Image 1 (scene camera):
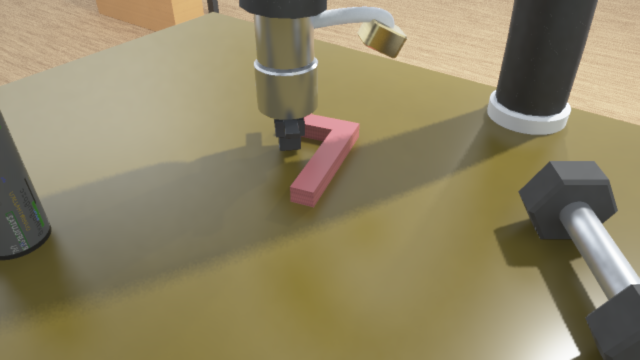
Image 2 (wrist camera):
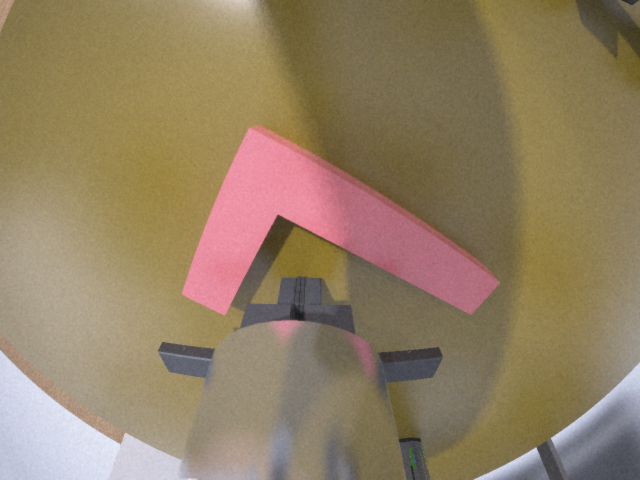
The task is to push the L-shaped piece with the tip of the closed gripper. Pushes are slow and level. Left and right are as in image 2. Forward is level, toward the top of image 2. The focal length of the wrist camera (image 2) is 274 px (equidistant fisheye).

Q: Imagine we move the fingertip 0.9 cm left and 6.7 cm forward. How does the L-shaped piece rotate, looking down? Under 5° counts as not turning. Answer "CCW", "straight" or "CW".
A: CW

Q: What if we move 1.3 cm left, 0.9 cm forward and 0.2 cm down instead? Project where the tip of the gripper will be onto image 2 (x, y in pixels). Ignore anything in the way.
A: [275, 278]

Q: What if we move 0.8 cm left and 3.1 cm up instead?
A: [278, 342]
